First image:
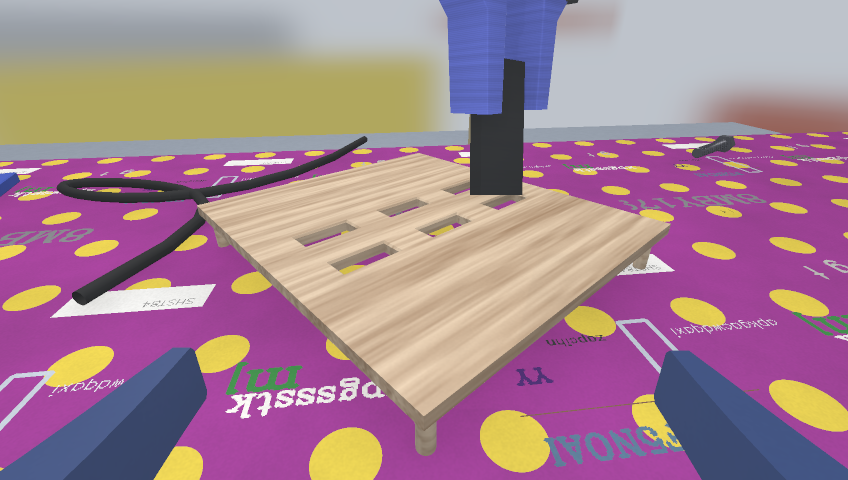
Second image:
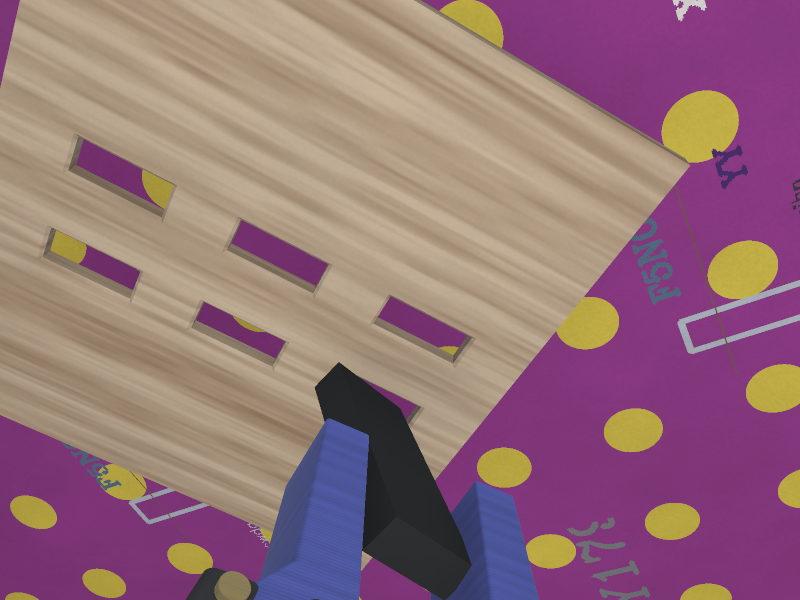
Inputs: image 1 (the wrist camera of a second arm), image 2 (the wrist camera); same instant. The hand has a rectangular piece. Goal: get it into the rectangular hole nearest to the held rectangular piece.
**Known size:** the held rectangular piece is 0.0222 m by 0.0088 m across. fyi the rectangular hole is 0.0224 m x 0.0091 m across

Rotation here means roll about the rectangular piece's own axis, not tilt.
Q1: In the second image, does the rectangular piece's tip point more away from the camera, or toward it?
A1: away
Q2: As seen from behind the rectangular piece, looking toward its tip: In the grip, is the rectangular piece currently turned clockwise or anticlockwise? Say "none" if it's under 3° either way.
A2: clockwise
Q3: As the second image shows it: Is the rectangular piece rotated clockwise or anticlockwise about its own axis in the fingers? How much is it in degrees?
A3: clockwise, 17°
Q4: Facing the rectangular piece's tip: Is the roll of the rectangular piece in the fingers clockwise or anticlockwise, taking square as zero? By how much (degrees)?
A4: anticlockwise, 17°
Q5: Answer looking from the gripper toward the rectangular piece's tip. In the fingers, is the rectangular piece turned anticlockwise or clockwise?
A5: clockwise
